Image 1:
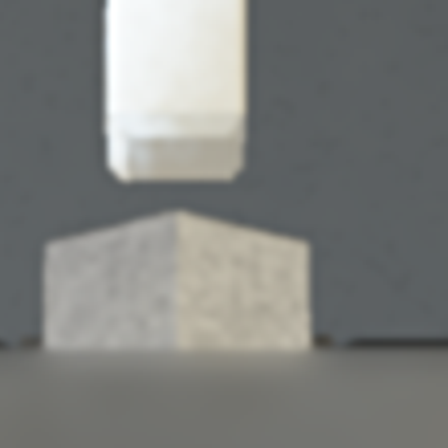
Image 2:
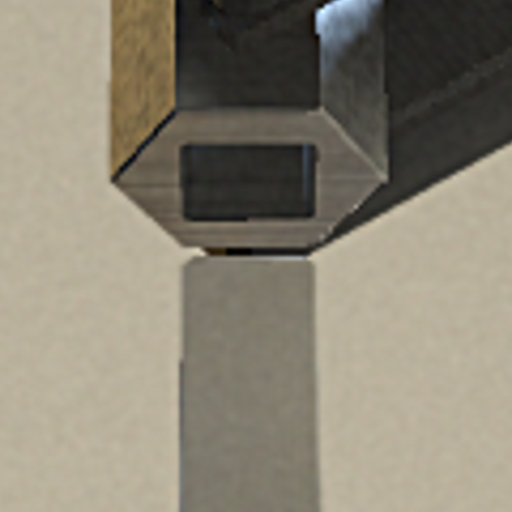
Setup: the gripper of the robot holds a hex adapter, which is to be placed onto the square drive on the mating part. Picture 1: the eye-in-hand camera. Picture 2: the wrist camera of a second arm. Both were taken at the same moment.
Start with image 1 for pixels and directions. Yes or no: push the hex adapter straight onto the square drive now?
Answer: Yes. It's lined up and straight, so guide it straight on.
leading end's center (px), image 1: [176, 269]
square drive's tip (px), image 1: [176, 158]
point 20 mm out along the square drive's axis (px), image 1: [176, 425]
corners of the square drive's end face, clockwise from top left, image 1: [119, 133], [233, 133], [230, 181], [121, 181]
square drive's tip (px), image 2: [248, 283]
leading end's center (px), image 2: [248, 182]
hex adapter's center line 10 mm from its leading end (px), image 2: [247, 69]
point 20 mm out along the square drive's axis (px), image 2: [246, 52]
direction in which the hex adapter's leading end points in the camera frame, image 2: [0.00, 0.92, -0.39]
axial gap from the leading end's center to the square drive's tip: 8 mm
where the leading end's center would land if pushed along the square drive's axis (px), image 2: [248, 283]
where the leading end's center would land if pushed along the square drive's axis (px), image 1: [176, 158]
